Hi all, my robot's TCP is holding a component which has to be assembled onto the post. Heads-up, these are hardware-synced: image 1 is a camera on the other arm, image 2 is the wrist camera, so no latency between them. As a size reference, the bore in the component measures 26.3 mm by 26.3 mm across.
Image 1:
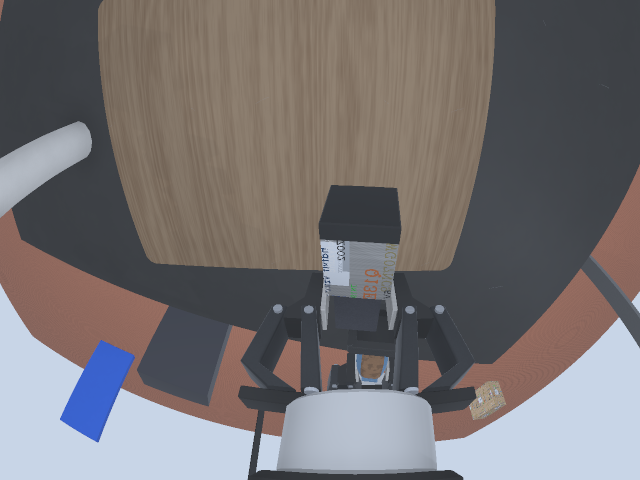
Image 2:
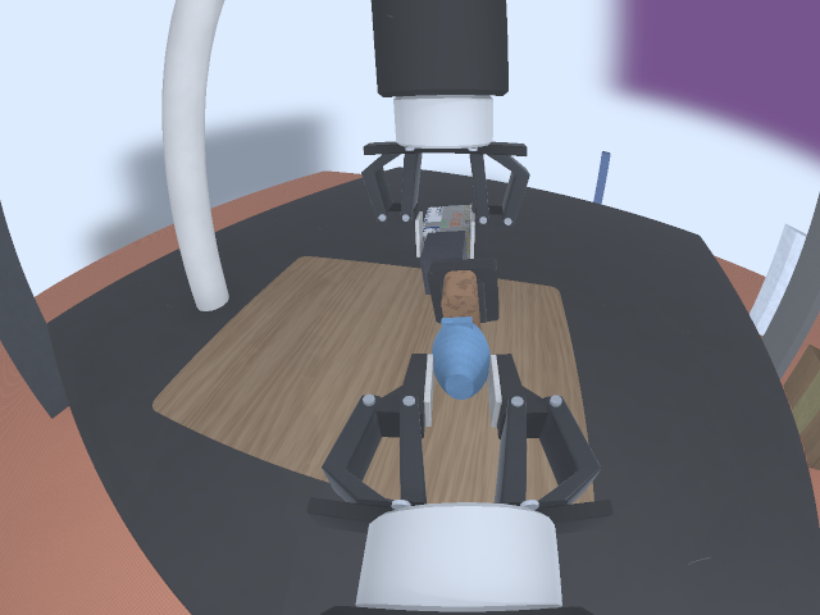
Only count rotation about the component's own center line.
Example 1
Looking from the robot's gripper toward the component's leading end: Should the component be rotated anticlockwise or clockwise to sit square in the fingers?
clockwise

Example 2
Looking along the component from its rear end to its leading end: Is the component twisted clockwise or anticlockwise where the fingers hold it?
anticlockwise

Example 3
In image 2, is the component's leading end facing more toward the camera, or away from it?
away

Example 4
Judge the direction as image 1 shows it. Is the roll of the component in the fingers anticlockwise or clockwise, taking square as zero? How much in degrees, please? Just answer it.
clockwise, 7°
